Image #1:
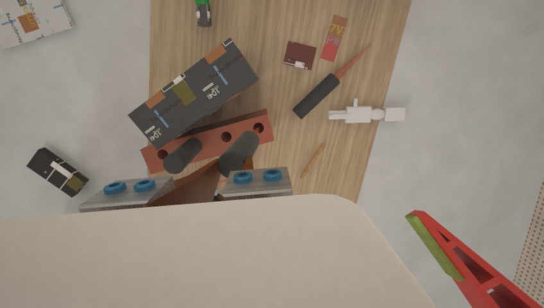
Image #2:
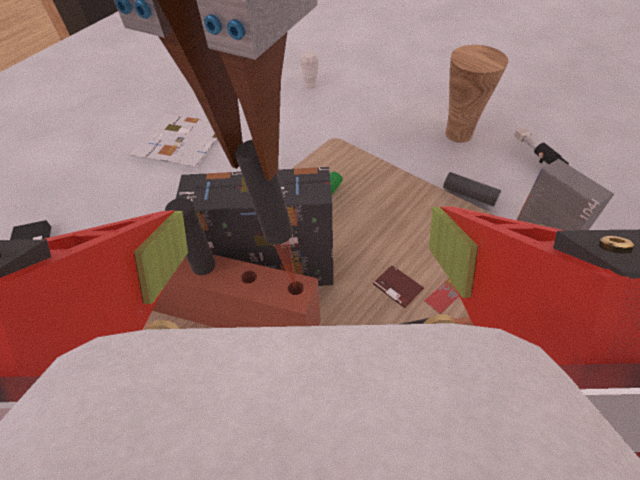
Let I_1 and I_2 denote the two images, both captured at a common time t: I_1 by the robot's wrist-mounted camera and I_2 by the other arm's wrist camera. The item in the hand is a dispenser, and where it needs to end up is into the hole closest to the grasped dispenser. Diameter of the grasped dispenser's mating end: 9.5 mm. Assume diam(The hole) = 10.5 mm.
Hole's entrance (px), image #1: (258, 128)
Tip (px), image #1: (258, 128)
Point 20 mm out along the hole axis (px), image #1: (257, 132)
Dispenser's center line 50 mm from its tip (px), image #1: (249, 140)
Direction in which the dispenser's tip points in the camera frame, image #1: [0.08, -0.29, 0.95]
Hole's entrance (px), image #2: (295, 288)
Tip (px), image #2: (295, 287)
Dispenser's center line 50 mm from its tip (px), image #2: (279, 234)
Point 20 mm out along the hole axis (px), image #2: (293, 270)
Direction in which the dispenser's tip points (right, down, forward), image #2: [0.14, 0.66, 0.74]
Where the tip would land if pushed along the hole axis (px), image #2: (295, 287)
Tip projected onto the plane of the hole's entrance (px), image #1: (258, 128)
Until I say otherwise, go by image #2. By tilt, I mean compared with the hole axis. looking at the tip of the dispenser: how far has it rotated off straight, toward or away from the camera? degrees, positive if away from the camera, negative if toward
-3°
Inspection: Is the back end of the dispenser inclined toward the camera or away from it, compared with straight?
The back end is inclined 3° away from the camera.
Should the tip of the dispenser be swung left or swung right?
It should be swung left.
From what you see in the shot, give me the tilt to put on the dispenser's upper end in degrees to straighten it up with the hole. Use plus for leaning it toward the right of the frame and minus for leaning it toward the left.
5°
